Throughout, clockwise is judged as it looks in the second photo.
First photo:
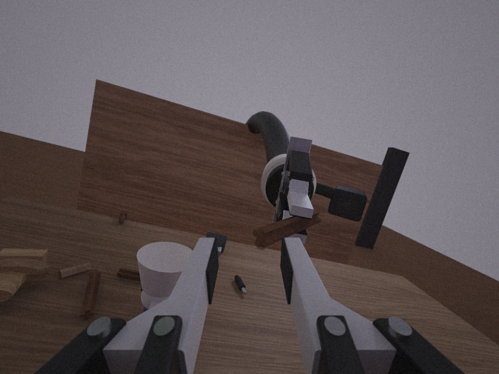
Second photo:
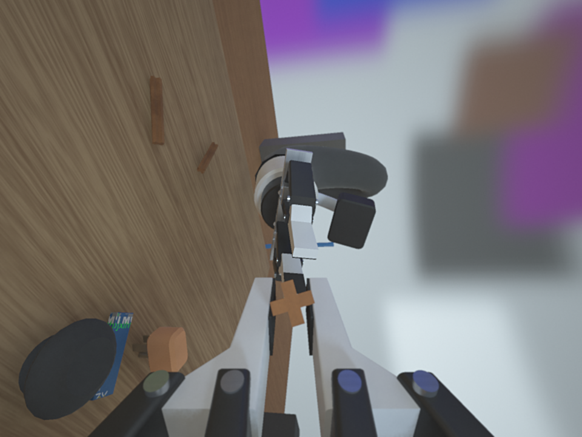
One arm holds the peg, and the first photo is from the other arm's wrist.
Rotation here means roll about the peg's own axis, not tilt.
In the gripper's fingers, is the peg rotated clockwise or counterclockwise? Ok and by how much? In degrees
Counterclockwise, 16°

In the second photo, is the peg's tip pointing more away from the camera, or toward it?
Away
